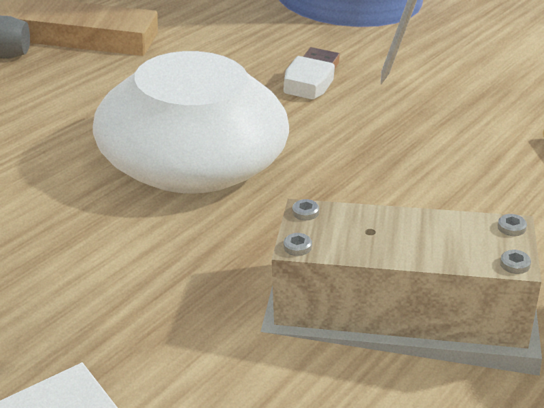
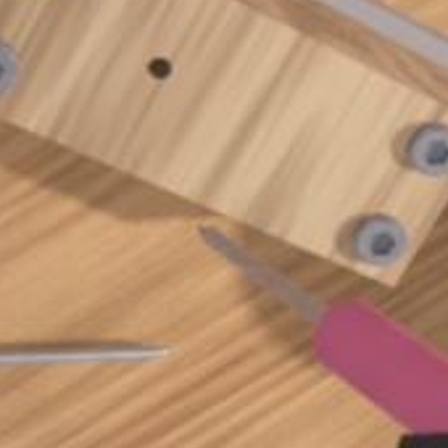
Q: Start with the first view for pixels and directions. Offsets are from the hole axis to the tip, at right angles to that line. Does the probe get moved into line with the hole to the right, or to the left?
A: left
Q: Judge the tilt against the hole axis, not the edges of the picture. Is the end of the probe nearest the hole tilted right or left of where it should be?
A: left
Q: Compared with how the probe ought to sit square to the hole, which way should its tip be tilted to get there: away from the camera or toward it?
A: Away from the camera
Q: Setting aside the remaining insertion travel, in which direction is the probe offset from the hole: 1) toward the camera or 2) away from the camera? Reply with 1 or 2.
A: 1
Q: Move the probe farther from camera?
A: Yes
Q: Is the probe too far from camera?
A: No
